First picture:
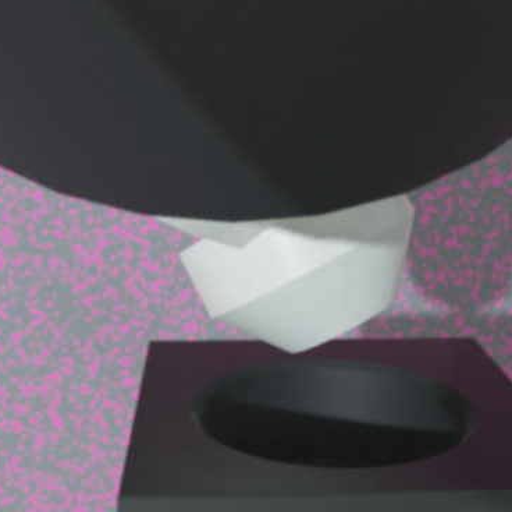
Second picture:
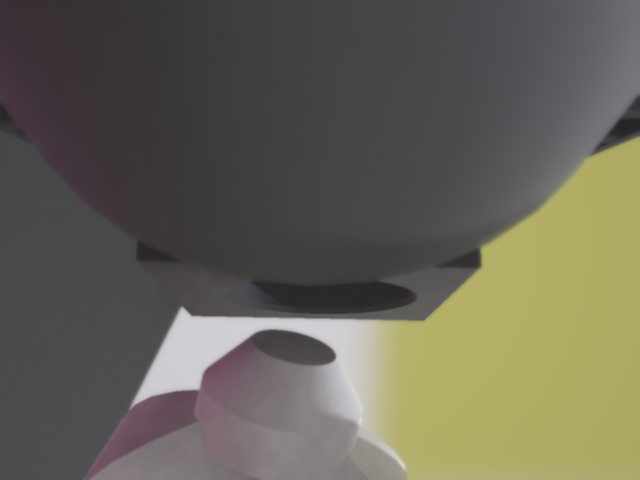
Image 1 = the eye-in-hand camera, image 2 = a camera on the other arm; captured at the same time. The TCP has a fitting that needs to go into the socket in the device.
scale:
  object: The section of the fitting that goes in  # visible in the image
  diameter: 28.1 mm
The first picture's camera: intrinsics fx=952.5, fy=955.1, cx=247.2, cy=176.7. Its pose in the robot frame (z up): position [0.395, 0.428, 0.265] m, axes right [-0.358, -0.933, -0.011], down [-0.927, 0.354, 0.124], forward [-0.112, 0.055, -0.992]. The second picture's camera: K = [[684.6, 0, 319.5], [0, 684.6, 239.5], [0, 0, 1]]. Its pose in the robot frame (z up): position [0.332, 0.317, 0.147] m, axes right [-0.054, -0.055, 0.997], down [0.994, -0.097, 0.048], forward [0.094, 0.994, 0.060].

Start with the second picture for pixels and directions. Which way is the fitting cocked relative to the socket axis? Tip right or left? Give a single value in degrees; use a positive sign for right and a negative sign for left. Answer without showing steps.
12

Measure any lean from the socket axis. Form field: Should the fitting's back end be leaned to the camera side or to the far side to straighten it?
The back end should be leaned 28° to the camera side.

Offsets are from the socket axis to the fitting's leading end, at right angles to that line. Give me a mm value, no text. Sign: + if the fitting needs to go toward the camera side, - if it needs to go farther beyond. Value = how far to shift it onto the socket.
-1.9

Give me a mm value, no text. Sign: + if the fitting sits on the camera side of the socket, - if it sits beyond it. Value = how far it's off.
1.9

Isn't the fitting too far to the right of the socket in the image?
No

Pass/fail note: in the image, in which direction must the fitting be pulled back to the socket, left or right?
Right

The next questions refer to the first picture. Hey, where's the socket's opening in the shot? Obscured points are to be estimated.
[331, 405]

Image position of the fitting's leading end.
[343, 324]

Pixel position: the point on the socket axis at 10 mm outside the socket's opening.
[332, 324]

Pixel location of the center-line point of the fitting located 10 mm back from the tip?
[305, 251]

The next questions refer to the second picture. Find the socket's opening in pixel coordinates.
[319, 297]

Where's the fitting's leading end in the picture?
[293, 346]

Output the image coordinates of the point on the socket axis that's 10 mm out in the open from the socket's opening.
[318, 355]

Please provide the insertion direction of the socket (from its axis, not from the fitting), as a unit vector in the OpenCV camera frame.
[0.02, -0.96, 0.27]

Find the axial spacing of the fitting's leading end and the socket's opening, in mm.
8.8 mm

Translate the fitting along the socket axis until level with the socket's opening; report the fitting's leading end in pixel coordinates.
[295, 295]

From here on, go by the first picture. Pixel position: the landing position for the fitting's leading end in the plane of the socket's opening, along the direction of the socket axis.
[342, 392]

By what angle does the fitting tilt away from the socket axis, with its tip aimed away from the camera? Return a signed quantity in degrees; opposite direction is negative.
-9

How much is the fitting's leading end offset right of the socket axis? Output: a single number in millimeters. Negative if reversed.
1.3

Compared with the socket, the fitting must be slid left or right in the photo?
Left
